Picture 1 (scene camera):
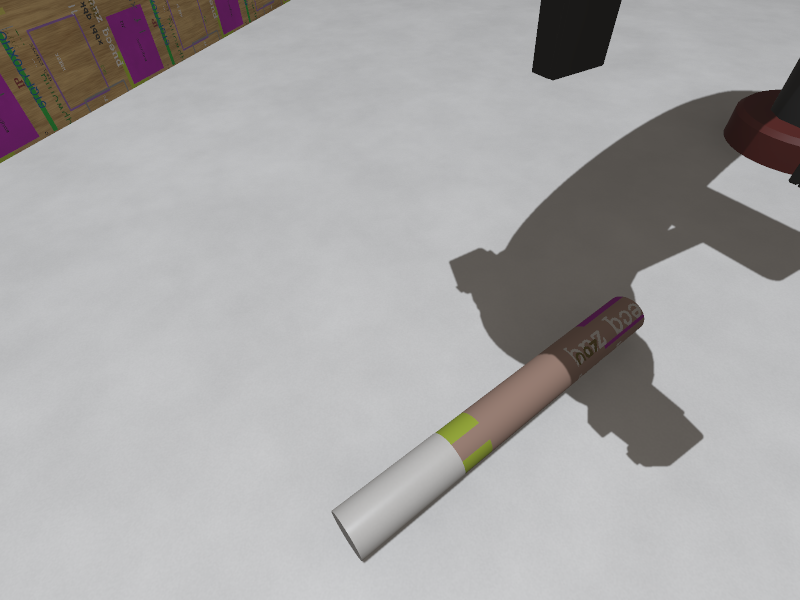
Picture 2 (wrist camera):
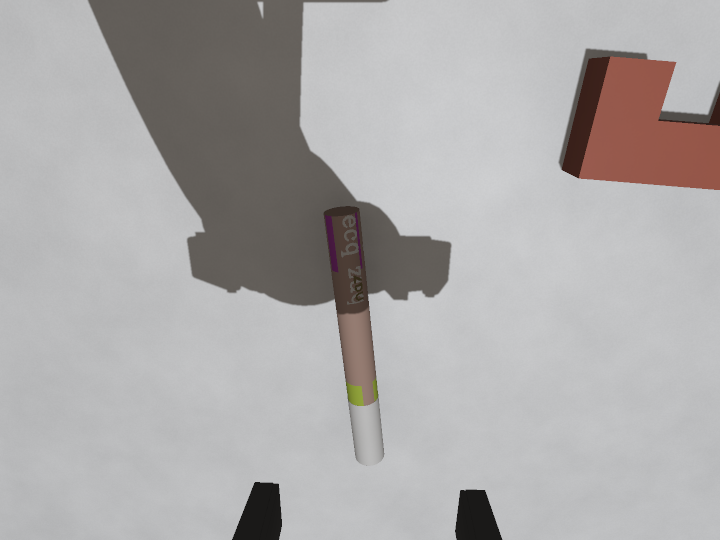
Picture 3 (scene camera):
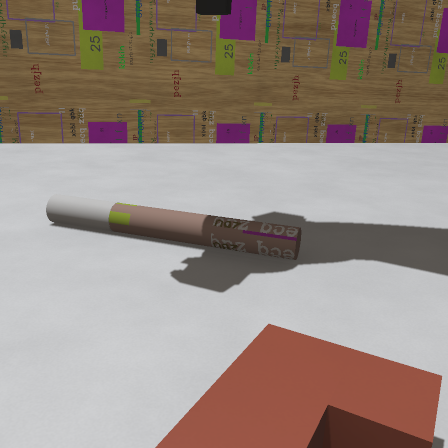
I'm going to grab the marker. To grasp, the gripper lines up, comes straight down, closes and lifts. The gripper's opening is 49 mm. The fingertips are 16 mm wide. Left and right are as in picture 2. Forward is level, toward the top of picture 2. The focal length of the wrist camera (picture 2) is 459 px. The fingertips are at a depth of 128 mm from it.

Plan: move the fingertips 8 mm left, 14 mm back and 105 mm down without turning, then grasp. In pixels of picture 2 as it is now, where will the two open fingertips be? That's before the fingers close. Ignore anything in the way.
[308, 344] and [406, 347]

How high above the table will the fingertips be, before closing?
7 mm

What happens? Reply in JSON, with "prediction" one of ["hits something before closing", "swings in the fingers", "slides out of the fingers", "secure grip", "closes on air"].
{"prediction": "secure grip"}

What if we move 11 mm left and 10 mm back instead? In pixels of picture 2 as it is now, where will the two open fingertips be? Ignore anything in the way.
[244, 528] and [414, 535]
